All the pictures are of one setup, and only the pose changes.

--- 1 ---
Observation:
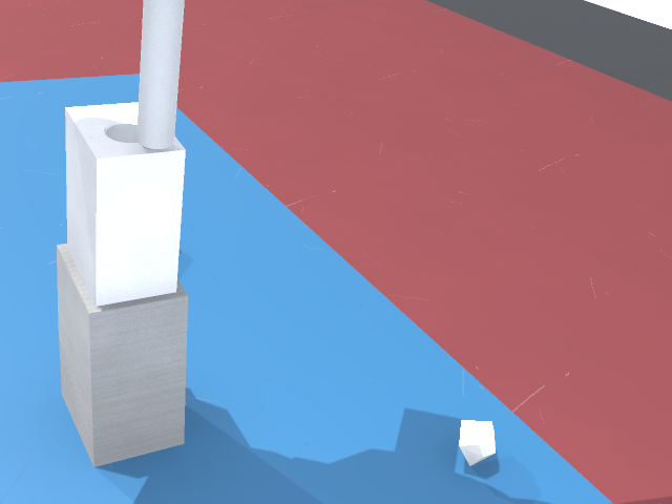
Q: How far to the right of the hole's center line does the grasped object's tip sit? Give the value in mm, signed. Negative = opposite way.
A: +7.4
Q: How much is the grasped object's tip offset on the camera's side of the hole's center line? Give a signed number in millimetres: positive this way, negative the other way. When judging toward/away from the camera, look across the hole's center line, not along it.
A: +8.0
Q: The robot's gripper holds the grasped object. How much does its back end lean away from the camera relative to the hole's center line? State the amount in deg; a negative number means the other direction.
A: 0
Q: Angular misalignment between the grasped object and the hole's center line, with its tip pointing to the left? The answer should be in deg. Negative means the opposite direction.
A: +1

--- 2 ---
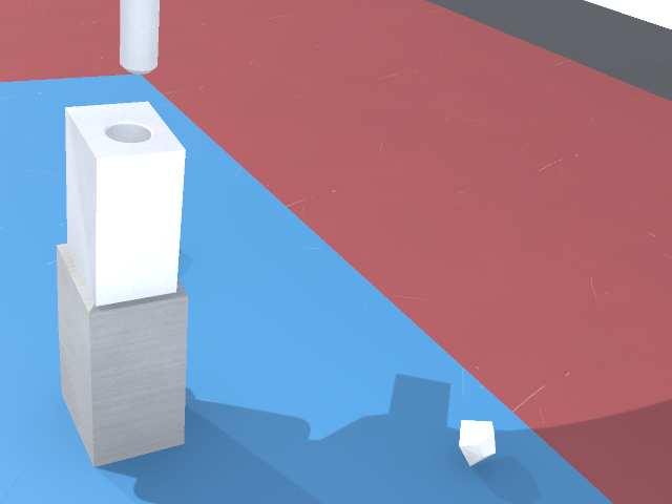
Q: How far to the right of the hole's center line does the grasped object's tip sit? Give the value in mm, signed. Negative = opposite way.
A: +2.2
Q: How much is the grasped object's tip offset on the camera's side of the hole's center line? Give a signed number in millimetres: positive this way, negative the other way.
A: -4.3
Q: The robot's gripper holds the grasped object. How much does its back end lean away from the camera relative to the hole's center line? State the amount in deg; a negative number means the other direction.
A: -1
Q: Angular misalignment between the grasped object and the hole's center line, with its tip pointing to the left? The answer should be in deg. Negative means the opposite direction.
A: 0

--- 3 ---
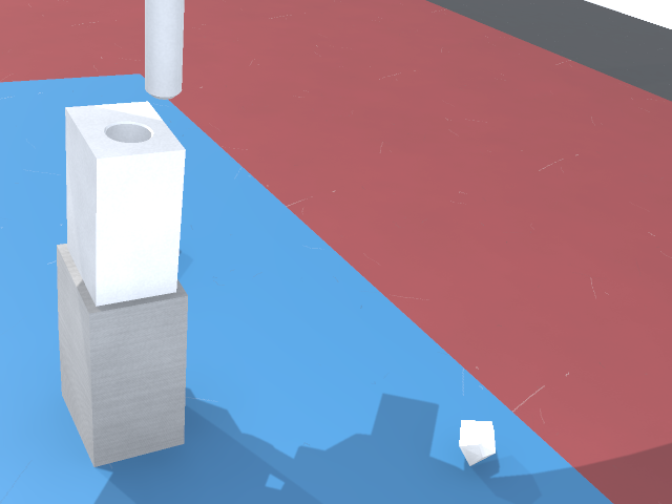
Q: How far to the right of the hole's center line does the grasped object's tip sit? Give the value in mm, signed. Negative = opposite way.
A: +9.2
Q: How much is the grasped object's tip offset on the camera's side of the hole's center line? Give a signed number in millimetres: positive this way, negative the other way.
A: -3.2
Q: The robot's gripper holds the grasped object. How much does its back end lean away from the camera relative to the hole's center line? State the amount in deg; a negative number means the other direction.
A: -4
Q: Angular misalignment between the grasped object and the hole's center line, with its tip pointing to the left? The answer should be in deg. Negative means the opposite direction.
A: -2

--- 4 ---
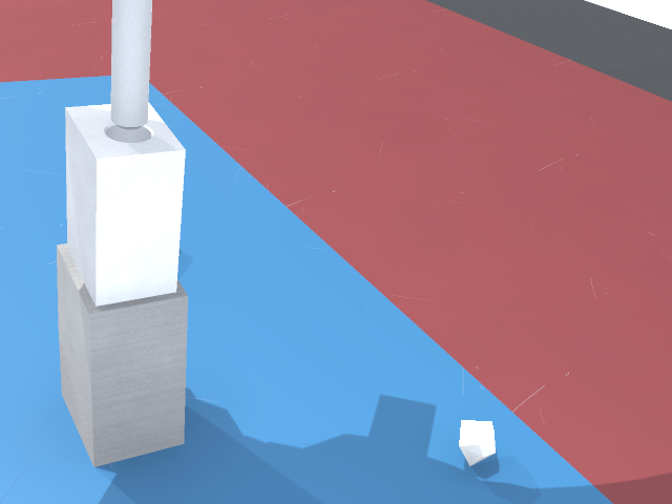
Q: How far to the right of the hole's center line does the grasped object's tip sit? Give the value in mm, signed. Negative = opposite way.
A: 0.0
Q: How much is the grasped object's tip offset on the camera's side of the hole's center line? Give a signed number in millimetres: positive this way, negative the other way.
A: 0.0
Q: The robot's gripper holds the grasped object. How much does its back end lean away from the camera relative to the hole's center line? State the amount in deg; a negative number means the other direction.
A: 0
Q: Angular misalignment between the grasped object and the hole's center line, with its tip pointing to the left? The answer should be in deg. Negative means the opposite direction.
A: 0

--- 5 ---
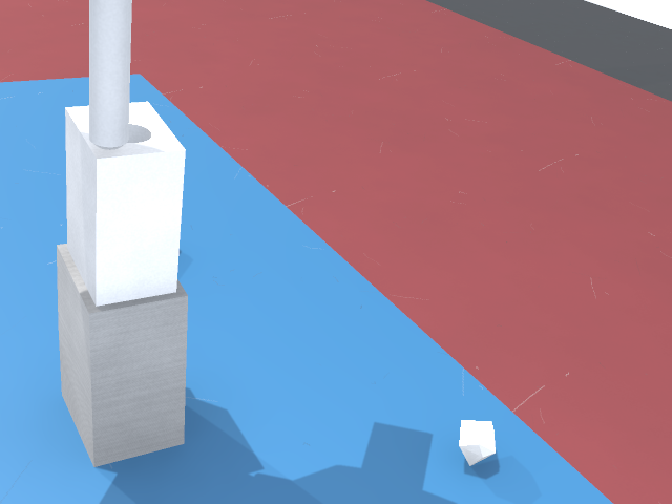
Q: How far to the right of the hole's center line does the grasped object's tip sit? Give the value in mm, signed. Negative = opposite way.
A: -5.4
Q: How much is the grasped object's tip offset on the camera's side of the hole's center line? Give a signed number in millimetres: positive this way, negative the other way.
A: +14.2
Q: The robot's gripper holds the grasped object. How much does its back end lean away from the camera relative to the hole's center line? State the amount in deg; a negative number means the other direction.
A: 0
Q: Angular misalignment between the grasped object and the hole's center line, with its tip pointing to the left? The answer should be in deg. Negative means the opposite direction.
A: 0

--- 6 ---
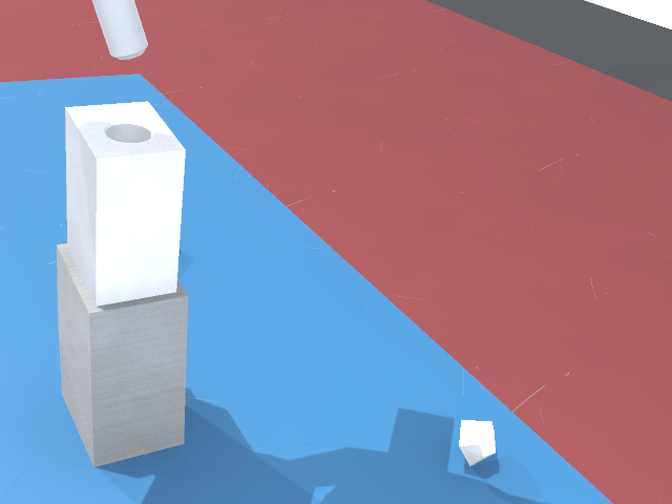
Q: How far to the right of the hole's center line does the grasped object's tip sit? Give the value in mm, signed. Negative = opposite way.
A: +0.1
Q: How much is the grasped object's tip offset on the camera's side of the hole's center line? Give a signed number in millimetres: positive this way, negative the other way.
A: +4.0
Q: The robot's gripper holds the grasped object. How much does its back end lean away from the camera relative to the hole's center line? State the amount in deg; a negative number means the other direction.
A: +5
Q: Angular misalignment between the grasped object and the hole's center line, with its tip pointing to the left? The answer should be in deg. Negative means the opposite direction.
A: -19

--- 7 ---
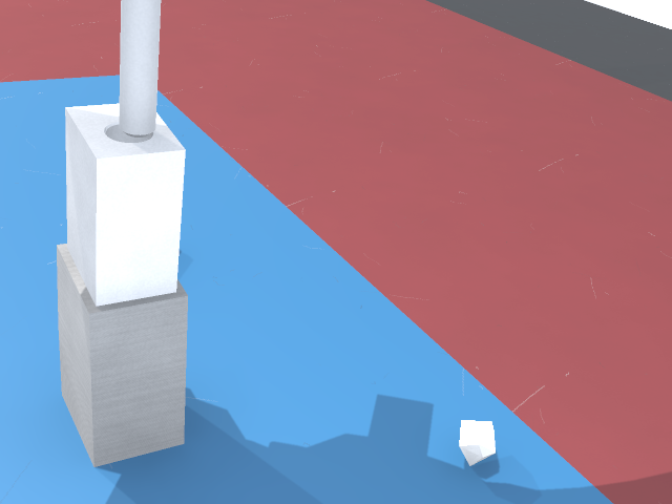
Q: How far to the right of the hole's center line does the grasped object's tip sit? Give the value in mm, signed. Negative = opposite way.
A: +2.3
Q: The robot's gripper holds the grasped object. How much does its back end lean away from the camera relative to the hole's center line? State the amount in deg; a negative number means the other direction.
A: 0
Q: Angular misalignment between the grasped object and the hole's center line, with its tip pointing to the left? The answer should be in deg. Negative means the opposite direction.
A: 0

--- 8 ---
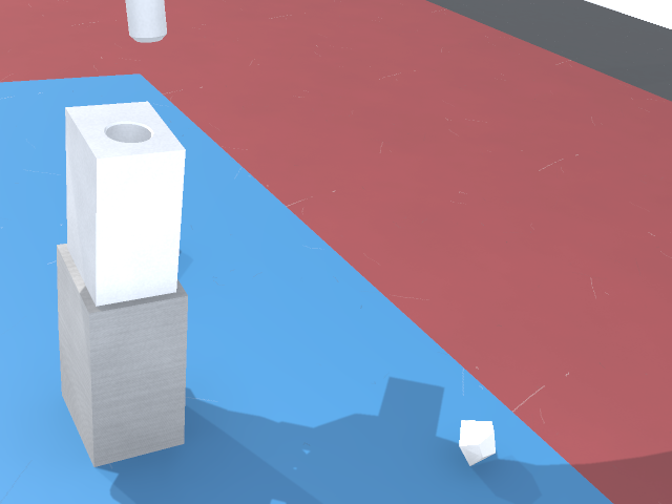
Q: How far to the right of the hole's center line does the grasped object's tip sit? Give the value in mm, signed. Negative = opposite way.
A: +4.7
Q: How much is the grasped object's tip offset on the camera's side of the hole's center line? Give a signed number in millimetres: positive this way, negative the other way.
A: -5.3
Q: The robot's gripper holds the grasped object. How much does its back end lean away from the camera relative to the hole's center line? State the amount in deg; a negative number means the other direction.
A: +8
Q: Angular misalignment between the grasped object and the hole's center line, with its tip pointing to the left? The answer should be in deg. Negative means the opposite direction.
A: -8
